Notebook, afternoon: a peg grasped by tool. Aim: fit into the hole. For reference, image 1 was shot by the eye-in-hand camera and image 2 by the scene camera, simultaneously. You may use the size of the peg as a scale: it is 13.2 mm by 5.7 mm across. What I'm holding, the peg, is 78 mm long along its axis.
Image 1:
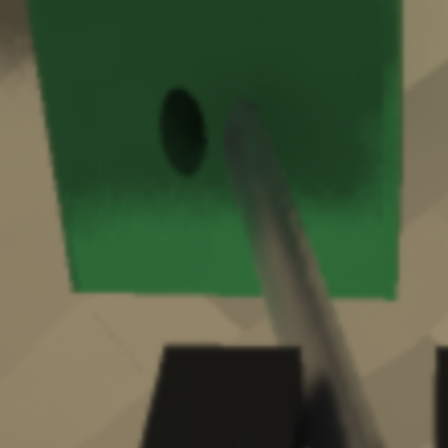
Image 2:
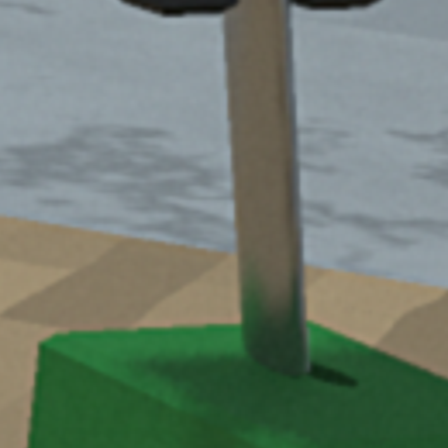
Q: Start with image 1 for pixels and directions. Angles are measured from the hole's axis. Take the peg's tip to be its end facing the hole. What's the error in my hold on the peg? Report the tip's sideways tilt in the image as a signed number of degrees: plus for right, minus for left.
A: -14°

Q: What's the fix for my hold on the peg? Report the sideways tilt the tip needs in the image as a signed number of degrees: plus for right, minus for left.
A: 14°

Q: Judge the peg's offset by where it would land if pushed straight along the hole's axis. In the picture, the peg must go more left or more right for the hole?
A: More left

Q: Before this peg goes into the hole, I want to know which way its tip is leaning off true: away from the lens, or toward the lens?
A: Away from the lens

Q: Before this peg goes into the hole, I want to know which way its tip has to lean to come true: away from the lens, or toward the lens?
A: Toward the lens

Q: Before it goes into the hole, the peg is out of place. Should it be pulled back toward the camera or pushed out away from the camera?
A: Pushed out

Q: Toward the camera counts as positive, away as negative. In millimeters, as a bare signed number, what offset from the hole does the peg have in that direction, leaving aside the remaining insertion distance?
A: 2.6

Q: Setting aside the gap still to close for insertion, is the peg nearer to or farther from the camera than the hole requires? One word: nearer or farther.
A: nearer
